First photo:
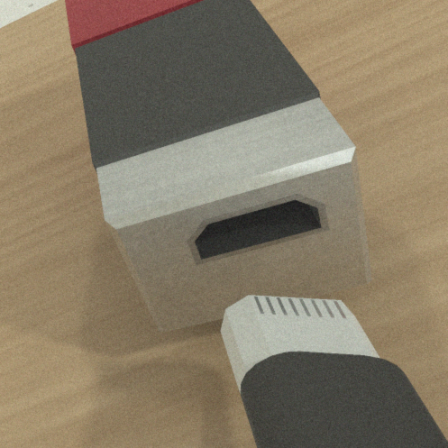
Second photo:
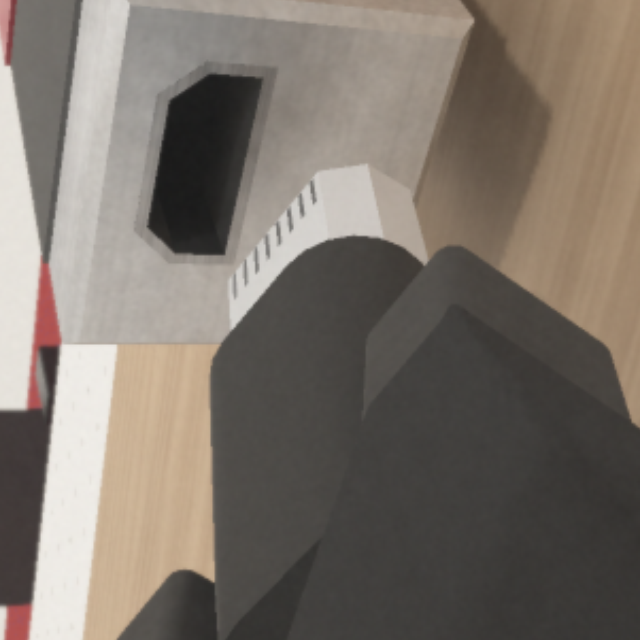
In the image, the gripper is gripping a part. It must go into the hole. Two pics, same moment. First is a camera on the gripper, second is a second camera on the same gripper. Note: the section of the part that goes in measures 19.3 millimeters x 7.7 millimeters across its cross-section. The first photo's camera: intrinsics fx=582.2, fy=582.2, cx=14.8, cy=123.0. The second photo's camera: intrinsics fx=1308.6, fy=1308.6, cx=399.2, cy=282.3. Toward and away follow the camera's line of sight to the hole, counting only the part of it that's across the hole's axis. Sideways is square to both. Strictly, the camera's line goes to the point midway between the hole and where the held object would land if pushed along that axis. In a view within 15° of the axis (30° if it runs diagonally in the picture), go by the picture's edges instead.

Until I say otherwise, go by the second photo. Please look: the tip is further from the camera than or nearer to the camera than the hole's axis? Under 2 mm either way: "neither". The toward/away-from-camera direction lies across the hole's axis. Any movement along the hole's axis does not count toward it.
Further

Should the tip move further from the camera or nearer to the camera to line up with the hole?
Nearer

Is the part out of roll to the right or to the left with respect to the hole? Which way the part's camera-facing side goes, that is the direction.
Right

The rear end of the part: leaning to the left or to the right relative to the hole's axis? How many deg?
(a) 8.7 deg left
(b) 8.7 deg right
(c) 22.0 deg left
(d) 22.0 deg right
a

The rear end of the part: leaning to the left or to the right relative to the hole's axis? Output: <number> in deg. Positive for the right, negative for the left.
-8.7

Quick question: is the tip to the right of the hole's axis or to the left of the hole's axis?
Right

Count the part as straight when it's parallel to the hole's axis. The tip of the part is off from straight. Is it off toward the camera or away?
away

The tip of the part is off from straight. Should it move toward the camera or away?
toward

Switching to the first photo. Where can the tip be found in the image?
[288, 315]

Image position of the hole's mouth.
[255, 228]

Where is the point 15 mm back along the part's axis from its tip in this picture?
[327, 400]

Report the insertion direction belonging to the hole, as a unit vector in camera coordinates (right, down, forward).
[0.01, -0.59, 0.81]

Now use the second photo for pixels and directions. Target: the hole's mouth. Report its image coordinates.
[200, 167]

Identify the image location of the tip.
[307, 245]

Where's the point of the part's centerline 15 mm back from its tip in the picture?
[322, 353]

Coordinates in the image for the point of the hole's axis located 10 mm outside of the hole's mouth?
[222, 230]

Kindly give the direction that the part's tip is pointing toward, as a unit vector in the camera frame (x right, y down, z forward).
[-0.13, -0.59, 0.80]

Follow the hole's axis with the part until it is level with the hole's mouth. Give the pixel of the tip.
[277, 173]

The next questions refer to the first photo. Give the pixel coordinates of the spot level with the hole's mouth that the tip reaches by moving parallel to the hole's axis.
[262, 256]

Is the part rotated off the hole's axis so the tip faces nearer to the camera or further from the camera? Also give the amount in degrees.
10.0 deg further

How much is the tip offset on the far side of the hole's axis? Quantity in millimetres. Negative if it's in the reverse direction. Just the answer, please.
+7.3

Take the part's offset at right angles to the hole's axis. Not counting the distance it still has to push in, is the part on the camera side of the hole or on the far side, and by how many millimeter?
On the far side, 7.3 mm.
